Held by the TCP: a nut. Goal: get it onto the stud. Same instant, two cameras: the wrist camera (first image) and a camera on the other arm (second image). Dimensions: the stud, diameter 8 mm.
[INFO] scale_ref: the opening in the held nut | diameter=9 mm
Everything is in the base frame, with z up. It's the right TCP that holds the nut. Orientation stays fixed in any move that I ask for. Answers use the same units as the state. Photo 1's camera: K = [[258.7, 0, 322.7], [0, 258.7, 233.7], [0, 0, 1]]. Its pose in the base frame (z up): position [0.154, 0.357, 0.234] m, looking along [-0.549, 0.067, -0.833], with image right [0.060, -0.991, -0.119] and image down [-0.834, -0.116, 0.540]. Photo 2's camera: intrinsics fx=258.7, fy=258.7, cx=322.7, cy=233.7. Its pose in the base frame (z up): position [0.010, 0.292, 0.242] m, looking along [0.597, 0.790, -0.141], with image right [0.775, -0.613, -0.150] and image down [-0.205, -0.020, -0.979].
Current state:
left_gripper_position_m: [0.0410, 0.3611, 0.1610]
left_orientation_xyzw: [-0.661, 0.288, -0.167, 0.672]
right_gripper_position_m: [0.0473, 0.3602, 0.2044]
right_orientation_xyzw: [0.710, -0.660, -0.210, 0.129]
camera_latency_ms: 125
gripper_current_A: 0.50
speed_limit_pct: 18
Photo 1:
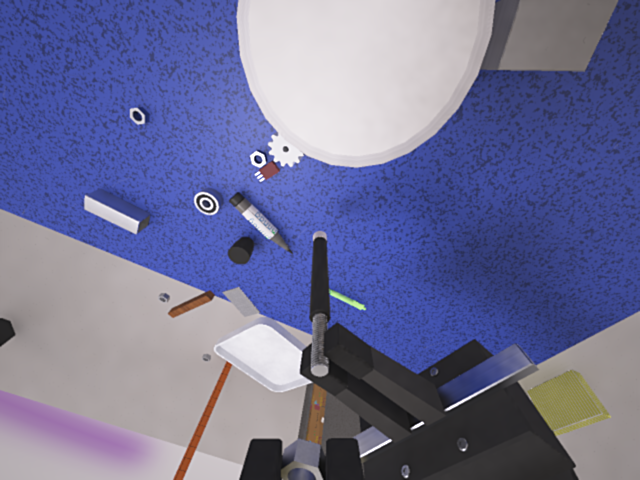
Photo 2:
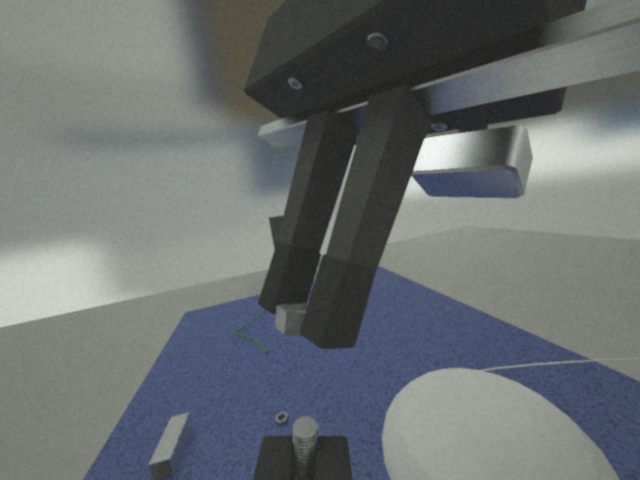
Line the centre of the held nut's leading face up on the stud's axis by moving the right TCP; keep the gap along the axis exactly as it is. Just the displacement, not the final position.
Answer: [-0.0007, -0.0046, -0.0005]
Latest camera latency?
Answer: 125 ms
